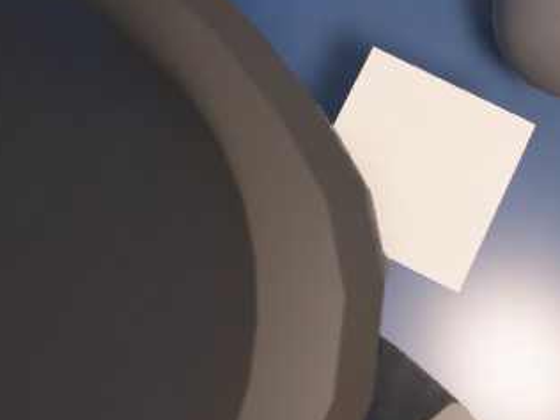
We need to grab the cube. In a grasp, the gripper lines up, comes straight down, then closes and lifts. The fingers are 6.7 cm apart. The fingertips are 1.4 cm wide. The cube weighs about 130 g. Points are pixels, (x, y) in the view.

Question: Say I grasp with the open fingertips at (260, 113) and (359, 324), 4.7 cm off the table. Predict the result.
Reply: A finger catches its edge, and pushes it aside.
